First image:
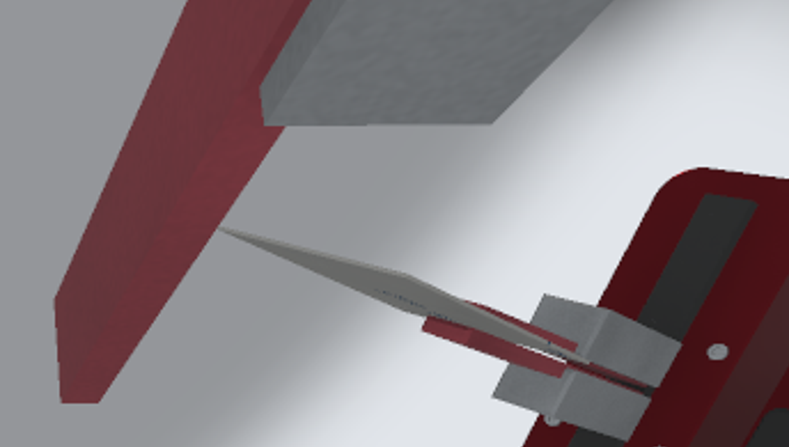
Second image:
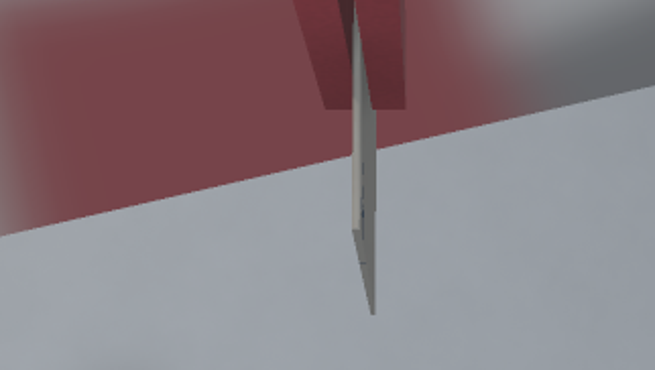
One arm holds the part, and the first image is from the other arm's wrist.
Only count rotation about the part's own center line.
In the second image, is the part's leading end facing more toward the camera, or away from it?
away

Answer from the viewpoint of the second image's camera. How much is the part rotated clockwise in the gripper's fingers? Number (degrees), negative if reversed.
0

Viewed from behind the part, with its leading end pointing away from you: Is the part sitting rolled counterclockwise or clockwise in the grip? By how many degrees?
0°

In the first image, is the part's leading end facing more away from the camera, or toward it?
toward
